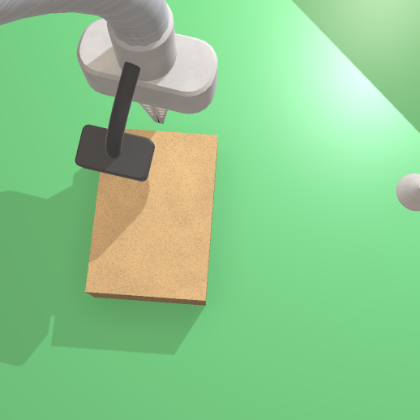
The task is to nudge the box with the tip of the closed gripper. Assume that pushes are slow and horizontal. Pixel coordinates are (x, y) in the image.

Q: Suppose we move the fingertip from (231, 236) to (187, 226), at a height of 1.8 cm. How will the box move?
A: It slides along with almost no turn.
